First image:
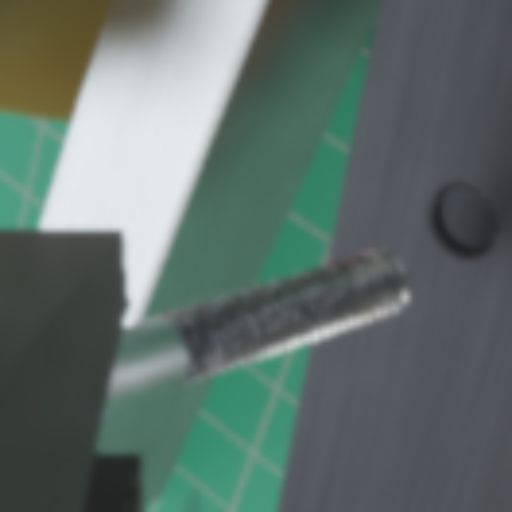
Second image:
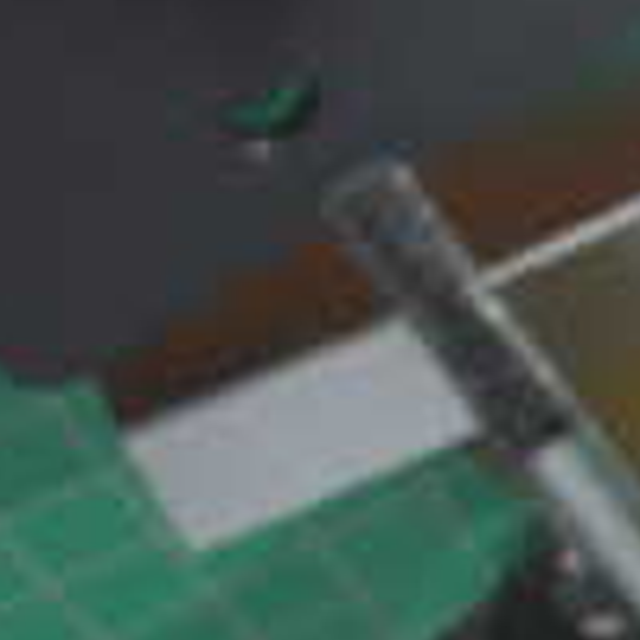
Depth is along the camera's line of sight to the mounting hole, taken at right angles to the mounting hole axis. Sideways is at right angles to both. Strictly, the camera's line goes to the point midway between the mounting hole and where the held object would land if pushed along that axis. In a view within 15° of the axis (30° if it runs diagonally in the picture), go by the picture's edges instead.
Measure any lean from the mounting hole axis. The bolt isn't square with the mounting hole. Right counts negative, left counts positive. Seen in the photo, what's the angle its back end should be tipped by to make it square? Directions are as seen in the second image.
7°
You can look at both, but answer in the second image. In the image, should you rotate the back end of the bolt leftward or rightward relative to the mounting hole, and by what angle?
Leftward, 7°
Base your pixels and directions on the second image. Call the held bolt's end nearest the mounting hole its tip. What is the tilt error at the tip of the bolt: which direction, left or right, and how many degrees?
Left, 7°
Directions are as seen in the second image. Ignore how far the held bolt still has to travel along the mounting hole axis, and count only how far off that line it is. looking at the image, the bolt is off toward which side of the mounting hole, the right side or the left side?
the right side
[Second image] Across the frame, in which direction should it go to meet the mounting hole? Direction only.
left
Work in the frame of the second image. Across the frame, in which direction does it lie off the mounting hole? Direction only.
right
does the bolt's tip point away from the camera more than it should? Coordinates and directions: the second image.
no
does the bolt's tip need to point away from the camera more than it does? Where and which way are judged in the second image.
yes
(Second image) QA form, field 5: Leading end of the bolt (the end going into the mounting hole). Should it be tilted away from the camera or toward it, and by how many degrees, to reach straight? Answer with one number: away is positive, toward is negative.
16°
